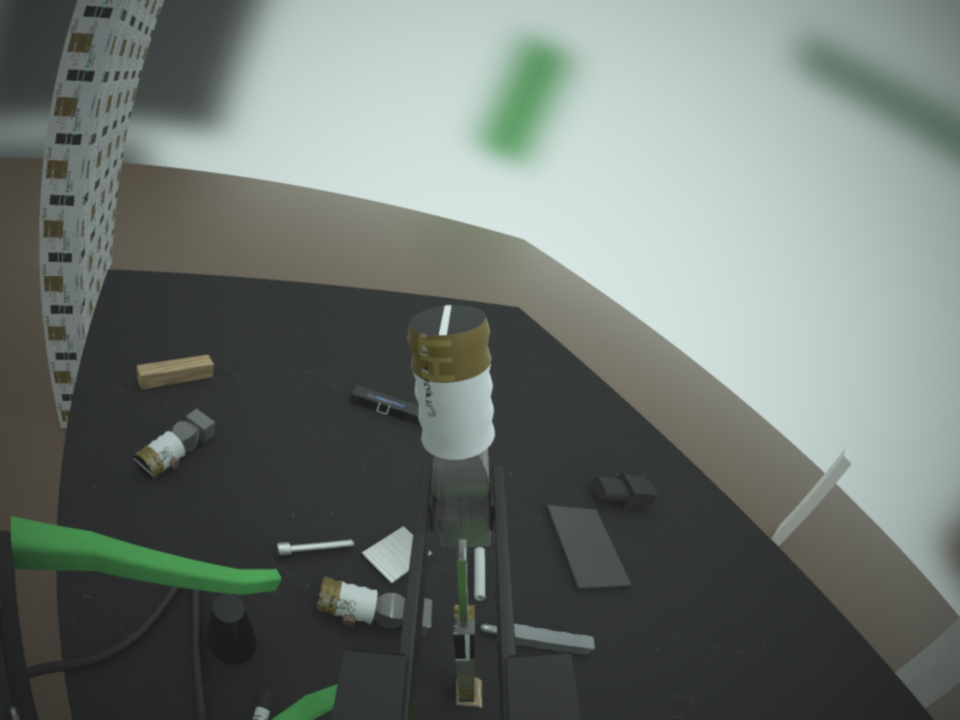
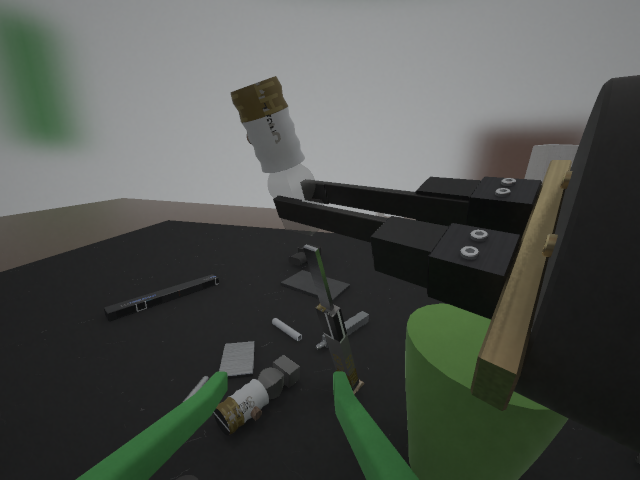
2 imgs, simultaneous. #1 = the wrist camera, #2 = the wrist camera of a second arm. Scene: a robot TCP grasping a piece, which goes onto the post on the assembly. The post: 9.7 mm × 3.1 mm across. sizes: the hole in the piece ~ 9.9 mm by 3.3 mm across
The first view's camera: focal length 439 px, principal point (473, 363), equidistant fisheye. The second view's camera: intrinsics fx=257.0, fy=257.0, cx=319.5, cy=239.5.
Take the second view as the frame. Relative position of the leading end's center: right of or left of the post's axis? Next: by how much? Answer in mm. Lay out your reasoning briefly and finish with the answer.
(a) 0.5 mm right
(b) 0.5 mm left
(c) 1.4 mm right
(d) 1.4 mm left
Leading end at (306, 225), post at (310, 246)
Gap along the axis ≈ 13.7 mm
Pushed straight on, it lands at (312, 244)
Its miss has a component of 2.5 px right
Scale that way ≈ 1.73 px/mm
Offset = 2.5 / 1.73 = 1.4 mm
So: c
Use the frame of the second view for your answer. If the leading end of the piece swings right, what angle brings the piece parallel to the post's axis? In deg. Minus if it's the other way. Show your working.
Leading end at (306, 225)
50 mm back along its center line: (271, 133)
If it were straight, that would be at (280, 130)
The difference has a component of 8.7 px left
At about 2.24 px/mm, that's 8.7 / 2.24 = 3.9 mm
Its back end leans asin(3.9 / 50) = 4° that way, so its leading end points right
So: -4
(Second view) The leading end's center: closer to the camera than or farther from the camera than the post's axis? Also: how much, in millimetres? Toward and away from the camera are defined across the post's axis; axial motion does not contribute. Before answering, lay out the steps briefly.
The second view: leading end at (306, 225), post at (310, 246)
The first view: leading end at (466, 523), post at (461, 548)
Let g be the gap along the axis, d the offset away from the second view's camera, and s the offset to the right in the second view
s ≈ 1.4 mm
In the second view it looks 12.1 mm out along the axis: 0.83 g + 0.56 d = 12.1
In the first view it looks 2.0 mm across the axis (right is positive): 0.66 d + 0.75 s = 2.0
Solving: g = 13.6 mm, d = 1.4 mm
So: 1.4 mm farther
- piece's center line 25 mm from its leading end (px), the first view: (460, 464)
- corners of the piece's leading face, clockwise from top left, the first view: (445, 501), (489, 499), (490, 546), (442, 548)
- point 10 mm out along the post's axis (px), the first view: (461, 530)
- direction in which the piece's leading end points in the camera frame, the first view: [0.06, 0.90, 0.43]
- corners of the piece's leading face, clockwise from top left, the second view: (284, 229), (302, 215), (329, 220), (311, 236)
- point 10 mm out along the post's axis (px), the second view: (306, 232)
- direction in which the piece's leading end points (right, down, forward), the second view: [0.28, 0.79, 0.55]
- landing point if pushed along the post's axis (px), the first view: (467, 548)
